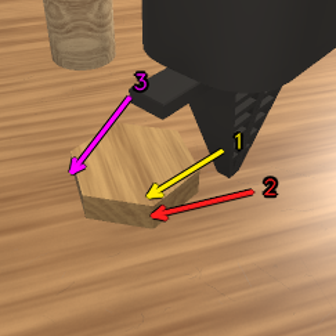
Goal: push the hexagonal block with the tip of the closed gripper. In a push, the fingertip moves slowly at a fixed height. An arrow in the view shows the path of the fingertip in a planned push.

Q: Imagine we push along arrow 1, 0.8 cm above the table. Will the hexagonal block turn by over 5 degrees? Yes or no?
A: Yes
